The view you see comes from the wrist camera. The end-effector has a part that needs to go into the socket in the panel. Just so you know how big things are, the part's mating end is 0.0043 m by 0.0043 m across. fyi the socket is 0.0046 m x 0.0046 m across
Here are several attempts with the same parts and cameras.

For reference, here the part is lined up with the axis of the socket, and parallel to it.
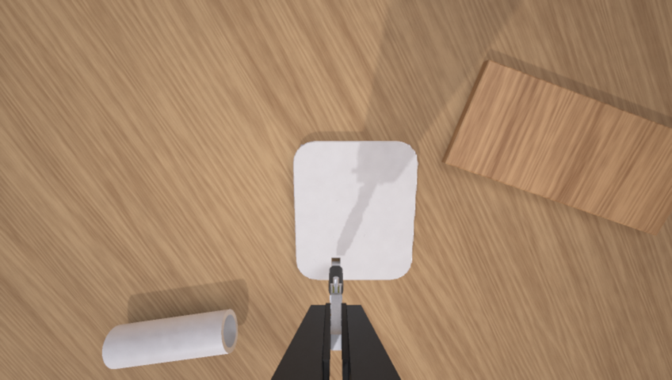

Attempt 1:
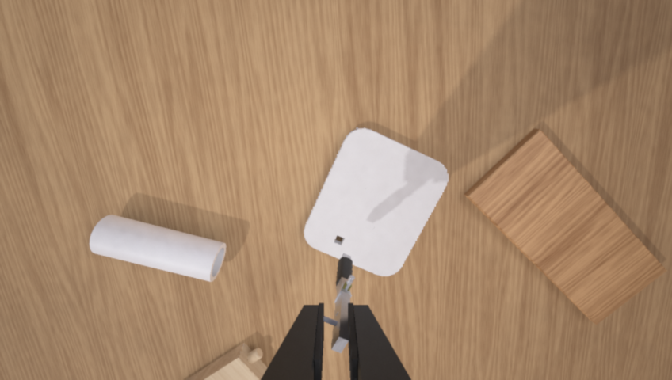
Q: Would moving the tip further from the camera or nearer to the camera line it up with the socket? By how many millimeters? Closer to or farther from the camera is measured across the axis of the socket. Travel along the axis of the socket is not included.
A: 1 mm nearer
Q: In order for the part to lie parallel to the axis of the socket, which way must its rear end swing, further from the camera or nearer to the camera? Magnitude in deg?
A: 7° nearer
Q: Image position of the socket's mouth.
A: (339, 240)
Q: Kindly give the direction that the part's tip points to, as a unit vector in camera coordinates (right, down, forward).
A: [0.06, -0.35, 0.93]

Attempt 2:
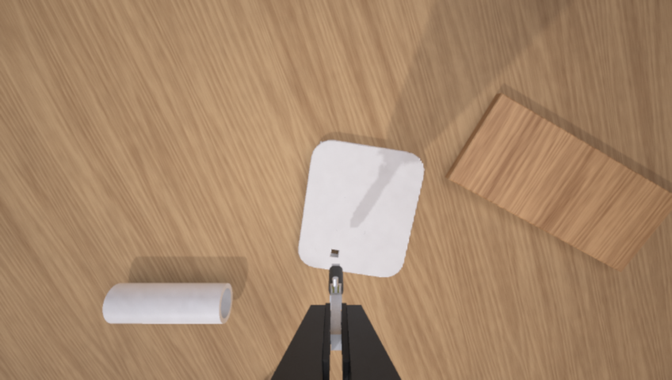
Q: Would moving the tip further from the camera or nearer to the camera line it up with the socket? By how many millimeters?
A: 1 mm further
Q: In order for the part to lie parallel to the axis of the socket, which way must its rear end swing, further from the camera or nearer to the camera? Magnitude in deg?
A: 0°
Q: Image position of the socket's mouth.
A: (334, 253)
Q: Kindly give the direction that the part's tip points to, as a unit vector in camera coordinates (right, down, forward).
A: [0.00, -0.23, 0.97]

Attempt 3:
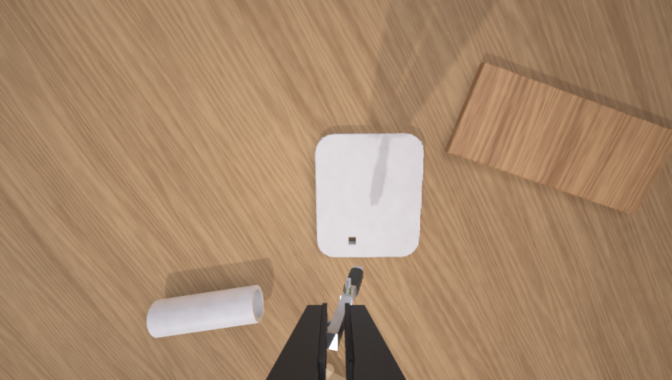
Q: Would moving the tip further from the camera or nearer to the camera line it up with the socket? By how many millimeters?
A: 4 mm nearer
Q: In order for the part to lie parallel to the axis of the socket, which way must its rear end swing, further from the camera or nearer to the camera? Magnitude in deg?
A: 2° further
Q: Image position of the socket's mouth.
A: (352, 240)
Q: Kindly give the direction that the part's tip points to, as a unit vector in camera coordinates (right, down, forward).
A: [0.24, -0.21, 0.95]

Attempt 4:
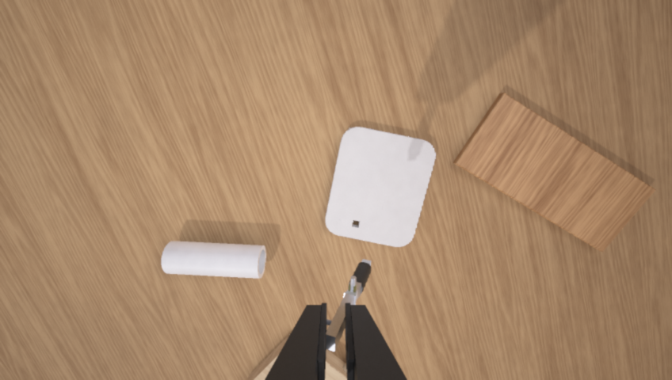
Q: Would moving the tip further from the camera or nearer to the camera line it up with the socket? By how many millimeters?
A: 2 mm nearer
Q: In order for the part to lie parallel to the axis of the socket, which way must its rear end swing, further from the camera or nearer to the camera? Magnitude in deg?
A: 2° nearer
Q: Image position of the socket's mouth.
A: (355, 224)
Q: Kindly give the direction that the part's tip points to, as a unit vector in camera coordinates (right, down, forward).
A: [0.32, -0.29, 0.90]

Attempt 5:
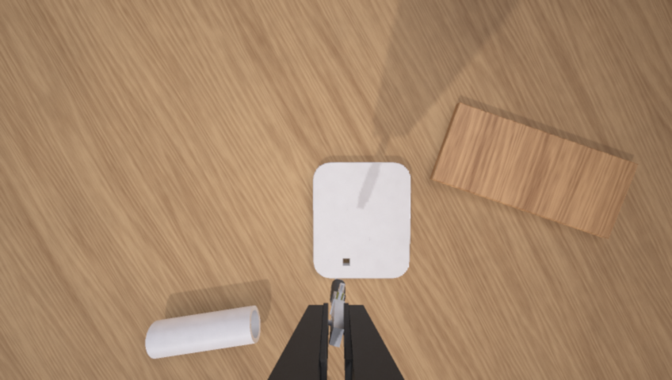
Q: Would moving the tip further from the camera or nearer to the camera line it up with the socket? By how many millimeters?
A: 1 mm further
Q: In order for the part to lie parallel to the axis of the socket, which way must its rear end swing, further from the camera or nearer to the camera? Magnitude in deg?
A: 2° further
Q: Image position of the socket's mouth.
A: (346, 262)
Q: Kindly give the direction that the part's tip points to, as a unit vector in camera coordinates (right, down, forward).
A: [0.02, -0.04, 1.00]

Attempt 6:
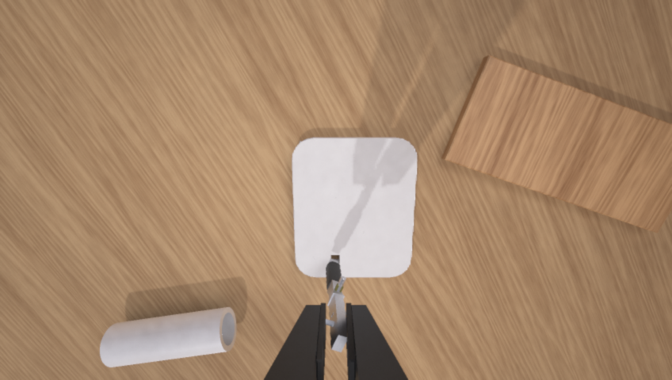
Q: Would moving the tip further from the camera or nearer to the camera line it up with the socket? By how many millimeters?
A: 1 mm further
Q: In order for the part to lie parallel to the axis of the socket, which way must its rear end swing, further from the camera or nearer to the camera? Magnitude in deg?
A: 3° nearer
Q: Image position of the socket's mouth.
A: (335, 259)
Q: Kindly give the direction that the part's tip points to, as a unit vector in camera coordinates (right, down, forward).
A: [-0.06, -0.29, 0.96]
